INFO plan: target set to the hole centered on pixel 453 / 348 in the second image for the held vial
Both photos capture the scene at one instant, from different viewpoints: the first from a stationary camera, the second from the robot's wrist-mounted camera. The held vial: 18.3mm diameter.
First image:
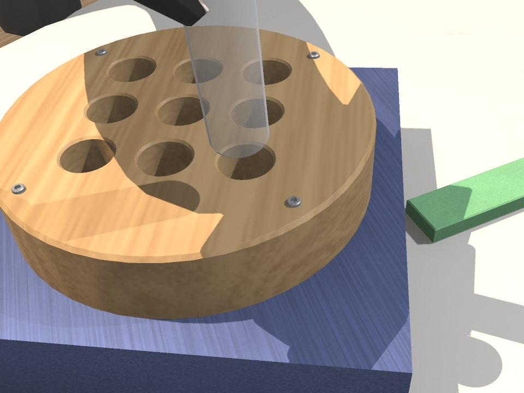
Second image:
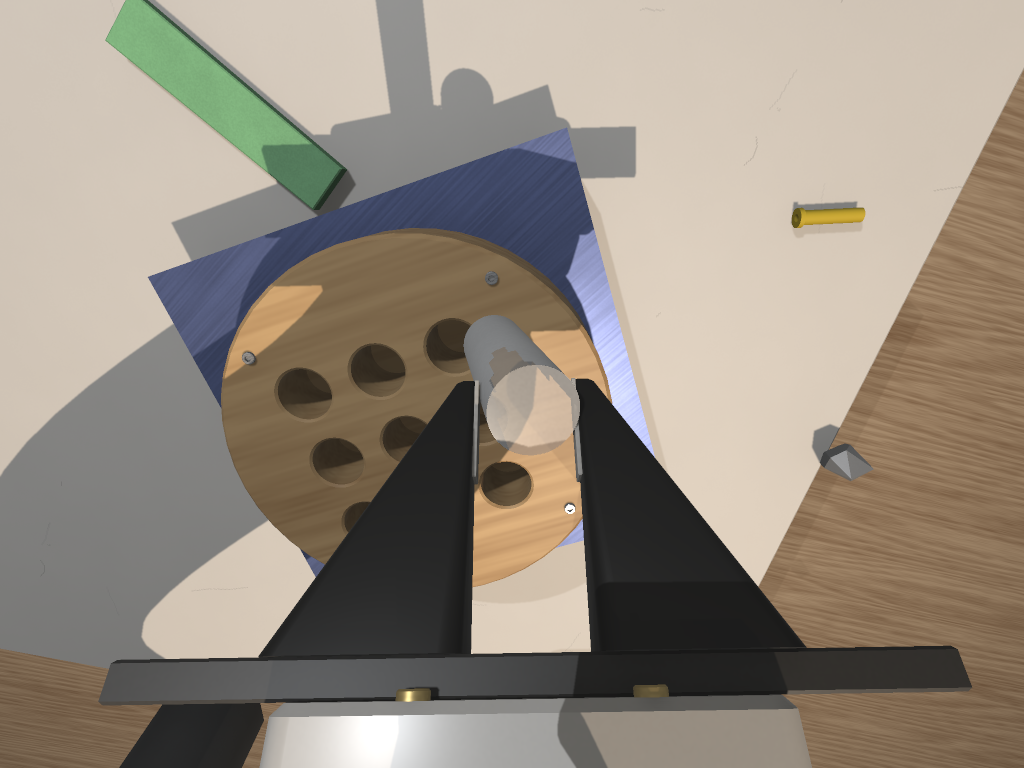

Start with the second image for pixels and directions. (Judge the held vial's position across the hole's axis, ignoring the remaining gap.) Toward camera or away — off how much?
12.0 mm toward the camera.
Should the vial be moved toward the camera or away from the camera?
away from the camera
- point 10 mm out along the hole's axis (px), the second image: (450, 356)
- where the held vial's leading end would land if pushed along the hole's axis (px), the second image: (496, 326)
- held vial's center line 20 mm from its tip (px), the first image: (231, 87)
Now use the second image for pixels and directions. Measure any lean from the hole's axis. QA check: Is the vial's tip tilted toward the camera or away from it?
The tip is tilted 7° away from the camera.
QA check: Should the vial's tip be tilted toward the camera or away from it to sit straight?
The tip should be tilted 7° toward the camera.
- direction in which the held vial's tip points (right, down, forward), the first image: [0.08, 0.59, 0.80]
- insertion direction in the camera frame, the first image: [0.06, 0.73, 0.68]
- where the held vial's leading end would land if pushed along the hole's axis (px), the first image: (244, 192)
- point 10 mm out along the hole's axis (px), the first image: (242, 136)
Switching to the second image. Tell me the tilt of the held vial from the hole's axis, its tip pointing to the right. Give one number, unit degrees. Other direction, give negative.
-8
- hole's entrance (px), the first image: (245, 159)
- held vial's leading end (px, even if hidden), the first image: (239, 137)
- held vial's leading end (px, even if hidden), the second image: (493, 344)
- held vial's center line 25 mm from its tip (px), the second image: (505, 364)
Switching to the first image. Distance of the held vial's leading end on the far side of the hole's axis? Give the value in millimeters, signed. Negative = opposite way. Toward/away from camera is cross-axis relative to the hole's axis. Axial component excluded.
-16.9
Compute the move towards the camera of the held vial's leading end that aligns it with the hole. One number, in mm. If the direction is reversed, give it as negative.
-16.9
